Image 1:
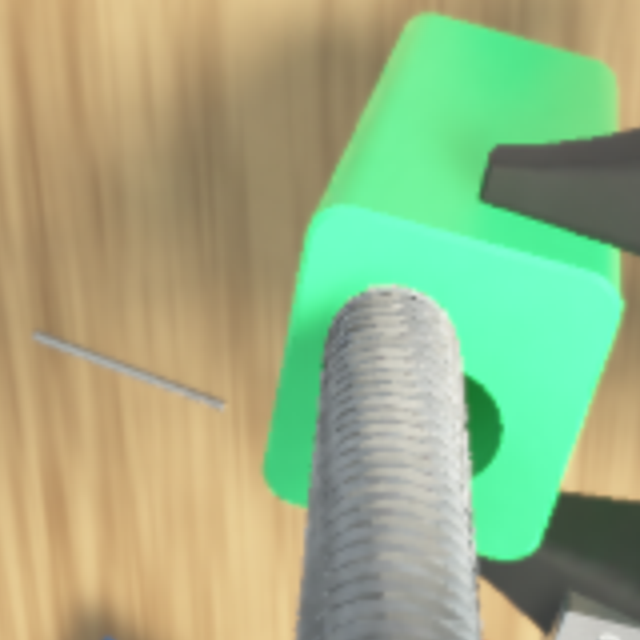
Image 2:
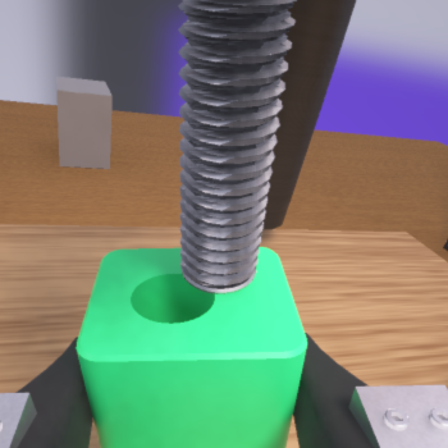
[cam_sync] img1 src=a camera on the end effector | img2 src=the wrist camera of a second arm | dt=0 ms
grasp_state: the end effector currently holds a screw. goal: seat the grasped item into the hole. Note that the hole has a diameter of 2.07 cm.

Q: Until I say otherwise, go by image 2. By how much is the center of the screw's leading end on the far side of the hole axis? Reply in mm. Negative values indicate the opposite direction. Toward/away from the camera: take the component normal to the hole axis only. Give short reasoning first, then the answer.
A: Image 2: leading end at [218, 270], hole at [172, 296]
Image 1: leading end at [392, 346], hole at [435, 428]
Let g be the gap along the axis, d the offset away from image 2's camera, and s the offset to the right in image 2
s ≈ 11.5 mm
In image 2 it looks 6.1 mm out along the axis: 0.81 g + 0.59 d - 0.04 s = 6.1
In image 1 it looks -8.6 mm across the axis (right is positive): -1.0 d + 0.07 s = -8.6
Solving: g = 1.2 mm, d = 9.4 mm
=> 9.4
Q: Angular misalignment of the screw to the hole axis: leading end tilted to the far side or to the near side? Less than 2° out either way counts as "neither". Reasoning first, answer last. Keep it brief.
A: If it were straight, the screw would be seen about 57° from end-on
It's seen about 51° from end-on
Its back end leans 57 - 51 = 6° to the near side, so its leading end points to the far side
=> Far side
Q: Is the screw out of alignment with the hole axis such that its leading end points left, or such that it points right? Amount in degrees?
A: Left, 2°
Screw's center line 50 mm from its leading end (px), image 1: [390, 533]
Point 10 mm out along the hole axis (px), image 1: [428, 460]
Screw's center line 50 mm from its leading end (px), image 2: [234, 54]
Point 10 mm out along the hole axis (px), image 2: [171, 261]
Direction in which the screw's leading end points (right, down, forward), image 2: [-0.01, 0.72, 0.70]
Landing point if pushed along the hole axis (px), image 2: [218, 274]
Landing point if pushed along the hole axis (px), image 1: [393, 343]
